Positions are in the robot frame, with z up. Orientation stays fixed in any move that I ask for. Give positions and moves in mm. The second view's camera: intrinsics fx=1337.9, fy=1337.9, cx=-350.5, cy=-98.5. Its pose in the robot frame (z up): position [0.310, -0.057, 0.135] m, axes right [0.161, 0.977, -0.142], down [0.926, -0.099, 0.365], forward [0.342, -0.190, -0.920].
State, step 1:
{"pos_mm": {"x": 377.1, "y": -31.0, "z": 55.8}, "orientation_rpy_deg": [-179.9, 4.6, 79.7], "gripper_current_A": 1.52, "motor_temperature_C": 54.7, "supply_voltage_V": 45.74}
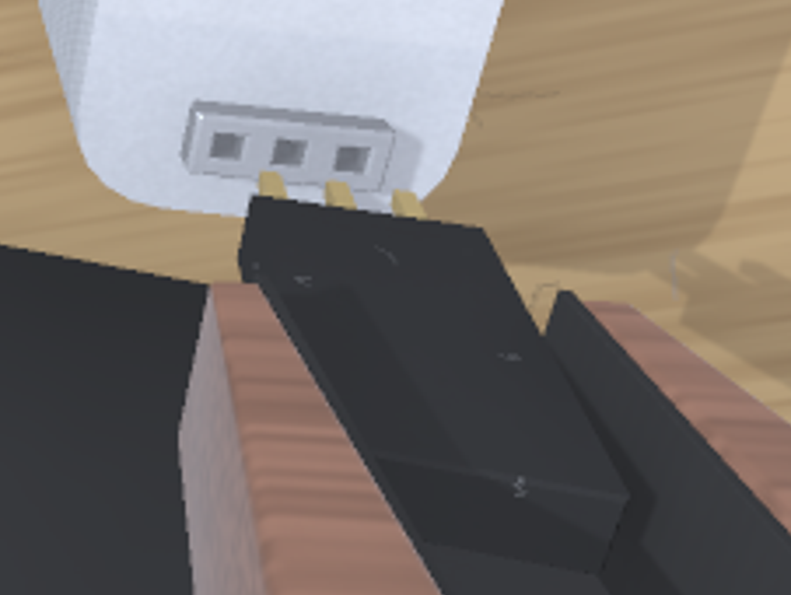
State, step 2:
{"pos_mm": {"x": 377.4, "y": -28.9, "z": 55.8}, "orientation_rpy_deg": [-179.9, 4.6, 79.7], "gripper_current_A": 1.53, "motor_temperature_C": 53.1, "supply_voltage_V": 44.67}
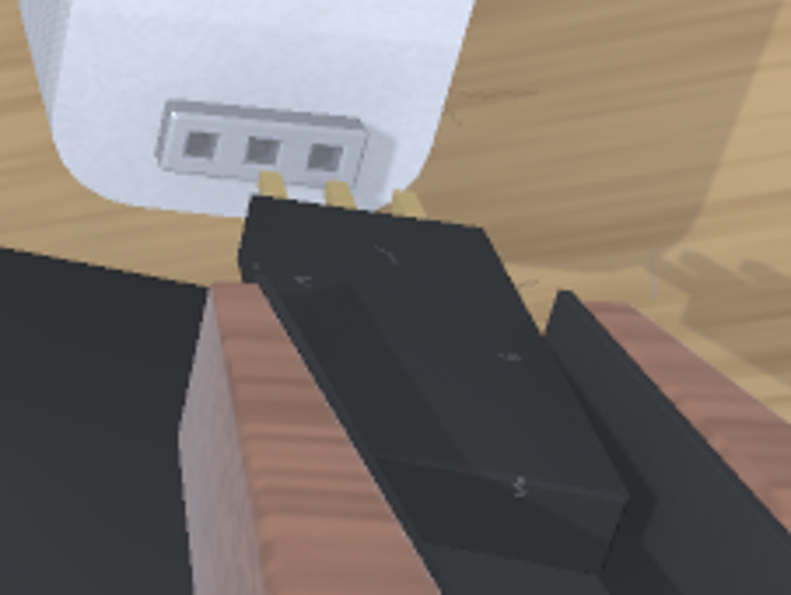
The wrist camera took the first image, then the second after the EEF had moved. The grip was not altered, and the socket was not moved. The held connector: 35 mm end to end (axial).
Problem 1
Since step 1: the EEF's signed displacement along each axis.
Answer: {"x": 0.3, "y": 2.1, "z": 0.0}
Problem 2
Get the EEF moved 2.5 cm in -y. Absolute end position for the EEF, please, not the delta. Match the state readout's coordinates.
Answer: {"x": 377.4, "y": -53.9, "z": 55.8}
